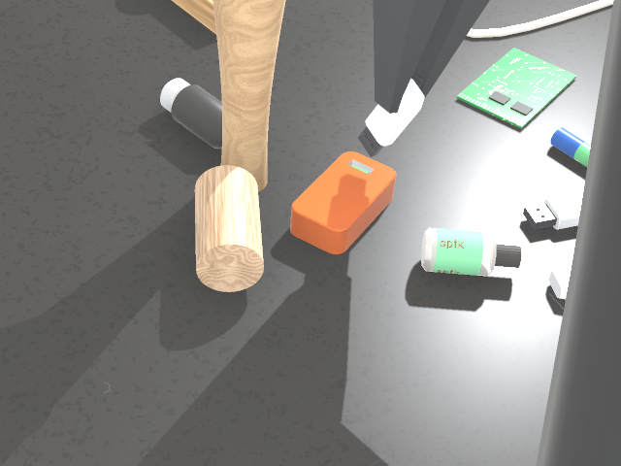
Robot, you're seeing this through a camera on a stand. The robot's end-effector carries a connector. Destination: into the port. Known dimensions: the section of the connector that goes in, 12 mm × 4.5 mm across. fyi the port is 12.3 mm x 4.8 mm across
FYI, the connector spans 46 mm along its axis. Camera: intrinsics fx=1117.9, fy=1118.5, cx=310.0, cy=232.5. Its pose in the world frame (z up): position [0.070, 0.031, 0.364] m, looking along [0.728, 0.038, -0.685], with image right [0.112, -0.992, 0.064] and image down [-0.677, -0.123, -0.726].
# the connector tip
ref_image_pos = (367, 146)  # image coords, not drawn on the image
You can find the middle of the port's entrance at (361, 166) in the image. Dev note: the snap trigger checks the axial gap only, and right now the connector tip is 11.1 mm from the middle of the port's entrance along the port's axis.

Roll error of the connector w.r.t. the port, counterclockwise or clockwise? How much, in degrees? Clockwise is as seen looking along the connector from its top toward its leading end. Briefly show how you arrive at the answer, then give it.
Across its leading end, its midline runs from (360, 136) to (373, 156)
Matched to the port, that would run from (357, 138) to (376, 154)
So it's rolled about 19° clockwise
=> Clockwise, 19 degrees

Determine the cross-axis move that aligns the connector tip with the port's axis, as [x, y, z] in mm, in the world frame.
[-2.4, 1.7, 0.0]

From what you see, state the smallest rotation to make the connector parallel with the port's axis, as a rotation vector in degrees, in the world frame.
[-23, 9, 0]

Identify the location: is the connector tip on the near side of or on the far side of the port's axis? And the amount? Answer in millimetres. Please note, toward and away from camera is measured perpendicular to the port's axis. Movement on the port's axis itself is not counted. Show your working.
Leading end at (367, 146), port at (361, 166)
Gap along the axis ≈ 11.1 mm
Pushed straight in, it lands at (364, 164)
Its miss has a component of 3.1 px to the far side
Scale that way ≈ 1.3 px/mm
Offset = 3.1 / 1.3 = 2.4 mm
=> Far side, 2.4 mm

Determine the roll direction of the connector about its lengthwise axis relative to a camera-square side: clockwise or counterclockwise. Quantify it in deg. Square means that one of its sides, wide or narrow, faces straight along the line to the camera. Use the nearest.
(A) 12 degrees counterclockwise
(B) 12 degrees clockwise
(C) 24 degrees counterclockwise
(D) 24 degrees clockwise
D

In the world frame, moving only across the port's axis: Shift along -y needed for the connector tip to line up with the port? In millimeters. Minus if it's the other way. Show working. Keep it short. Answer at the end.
Move right ≈ -1.7 mm, along [0.00, -1.00, 0.00]
Move to the far side ≈ -2.4 mm, along [1.00, 0.00, 0.00]
y: -1.7 × -1.0 + -2.4 × 0.0 = 1.7 mm
=> -1.7

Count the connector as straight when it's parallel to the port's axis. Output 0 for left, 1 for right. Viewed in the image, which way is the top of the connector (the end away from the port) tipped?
1

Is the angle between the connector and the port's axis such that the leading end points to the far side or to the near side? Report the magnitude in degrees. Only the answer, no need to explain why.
Far side, 9 degrees

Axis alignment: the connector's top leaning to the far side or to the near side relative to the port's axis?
Near side
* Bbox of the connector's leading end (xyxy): [357, 135, 377, 157]
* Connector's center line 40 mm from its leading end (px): (407, 96)
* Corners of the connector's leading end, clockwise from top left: (357, 137), (363, 135), (377, 155), (370, 157)
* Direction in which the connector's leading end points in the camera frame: [-0.42, 0.51, 0.75]
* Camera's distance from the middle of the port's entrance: 54.7 cm
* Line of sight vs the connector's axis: 47 degrees
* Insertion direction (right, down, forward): [-0.06, 0.73, 0.68]
